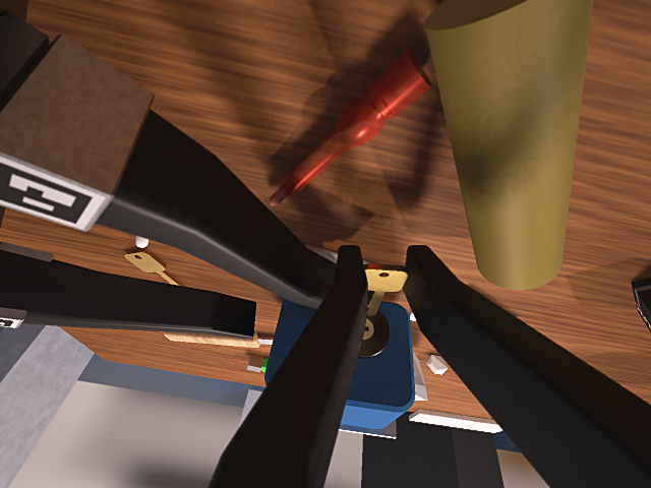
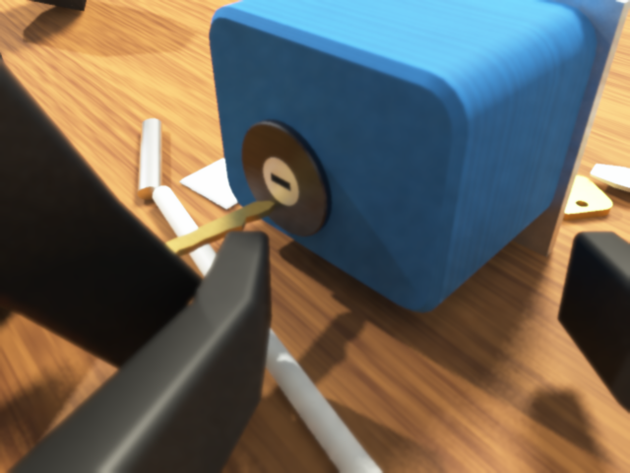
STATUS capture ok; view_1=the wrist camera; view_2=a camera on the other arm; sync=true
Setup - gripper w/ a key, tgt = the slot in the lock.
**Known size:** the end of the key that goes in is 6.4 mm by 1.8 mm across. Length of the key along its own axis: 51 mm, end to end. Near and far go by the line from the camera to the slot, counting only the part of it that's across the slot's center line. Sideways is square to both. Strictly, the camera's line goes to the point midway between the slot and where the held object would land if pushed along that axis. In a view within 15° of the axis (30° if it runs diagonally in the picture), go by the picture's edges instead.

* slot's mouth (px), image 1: (362, 328)
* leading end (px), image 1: (369, 314)
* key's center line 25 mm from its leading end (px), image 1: (376, 295)
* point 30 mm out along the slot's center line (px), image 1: (371, 299)
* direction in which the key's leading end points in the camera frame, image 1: [-0.01, 0.55, 0.83]
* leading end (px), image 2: (272, 205)
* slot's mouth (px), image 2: (280, 181)
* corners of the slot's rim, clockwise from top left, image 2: (270, 172), (290, 183), (291, 191), (271, 180)
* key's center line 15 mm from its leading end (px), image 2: (226, 227)
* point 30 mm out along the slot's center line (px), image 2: (176, 238)
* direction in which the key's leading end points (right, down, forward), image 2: [0.67, -0.38, 0.64]
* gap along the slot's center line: 0.2 mm
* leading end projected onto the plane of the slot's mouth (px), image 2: (272, 204)
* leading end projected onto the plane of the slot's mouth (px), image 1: (369, 314)

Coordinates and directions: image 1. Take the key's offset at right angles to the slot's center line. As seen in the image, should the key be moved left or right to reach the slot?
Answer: Left

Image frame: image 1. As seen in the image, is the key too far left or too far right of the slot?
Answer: Too far right

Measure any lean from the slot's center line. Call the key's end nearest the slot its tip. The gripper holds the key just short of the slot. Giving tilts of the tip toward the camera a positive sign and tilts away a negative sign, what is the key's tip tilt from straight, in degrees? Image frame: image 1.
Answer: -7°

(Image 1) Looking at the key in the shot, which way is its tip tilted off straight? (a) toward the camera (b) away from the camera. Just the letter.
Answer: b

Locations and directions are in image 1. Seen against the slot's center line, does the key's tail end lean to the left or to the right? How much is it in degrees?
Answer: 0 deg

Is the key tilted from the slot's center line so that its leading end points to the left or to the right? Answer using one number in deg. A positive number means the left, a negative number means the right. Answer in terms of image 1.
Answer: 0

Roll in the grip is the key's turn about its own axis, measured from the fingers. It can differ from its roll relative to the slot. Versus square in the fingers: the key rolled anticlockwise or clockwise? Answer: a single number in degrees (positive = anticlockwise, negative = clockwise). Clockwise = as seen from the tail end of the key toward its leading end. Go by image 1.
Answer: -4

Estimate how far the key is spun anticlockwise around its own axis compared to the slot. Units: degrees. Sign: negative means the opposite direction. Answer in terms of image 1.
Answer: 3

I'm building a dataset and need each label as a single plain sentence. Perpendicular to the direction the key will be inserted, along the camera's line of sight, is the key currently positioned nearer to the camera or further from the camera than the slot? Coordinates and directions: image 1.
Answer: It is positioned further from the camera.

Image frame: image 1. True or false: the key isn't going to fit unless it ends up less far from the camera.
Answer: True

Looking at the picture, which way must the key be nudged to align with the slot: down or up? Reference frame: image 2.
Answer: Up

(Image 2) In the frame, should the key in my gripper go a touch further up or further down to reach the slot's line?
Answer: up
